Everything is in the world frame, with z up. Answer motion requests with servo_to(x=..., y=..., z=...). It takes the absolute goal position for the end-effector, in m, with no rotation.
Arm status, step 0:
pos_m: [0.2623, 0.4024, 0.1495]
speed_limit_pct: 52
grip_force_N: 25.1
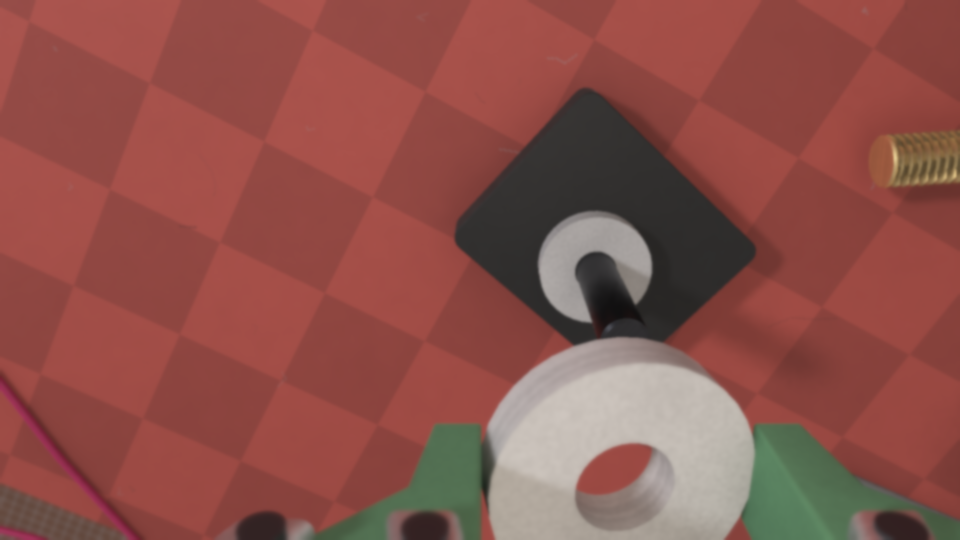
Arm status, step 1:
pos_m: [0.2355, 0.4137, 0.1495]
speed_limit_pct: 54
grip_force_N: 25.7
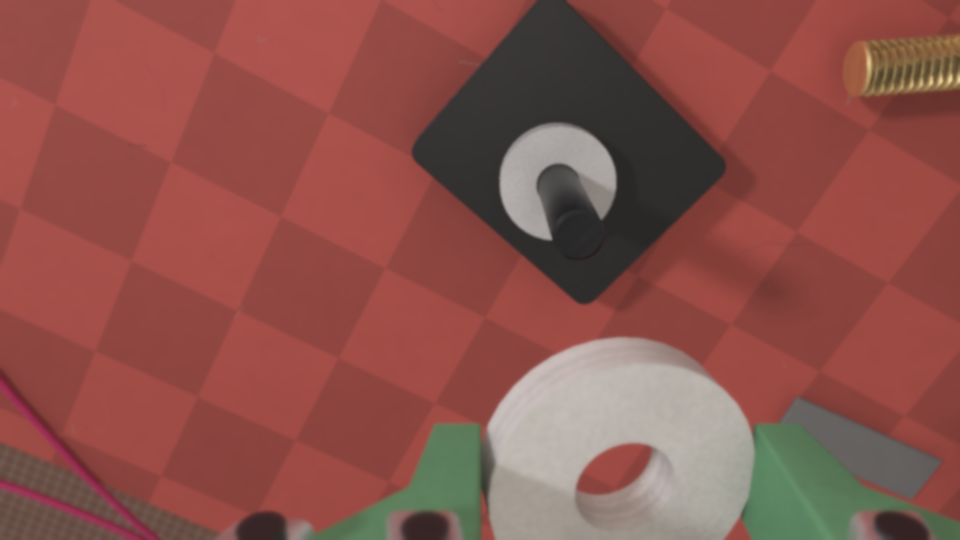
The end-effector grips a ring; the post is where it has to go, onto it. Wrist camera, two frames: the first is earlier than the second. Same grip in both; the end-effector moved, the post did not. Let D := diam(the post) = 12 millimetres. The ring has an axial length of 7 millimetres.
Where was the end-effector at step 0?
[0.2623, 0.4024, 0.1495]
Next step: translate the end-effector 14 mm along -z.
servo_to(x=0.2355, y=0.4137, z=0.1355)
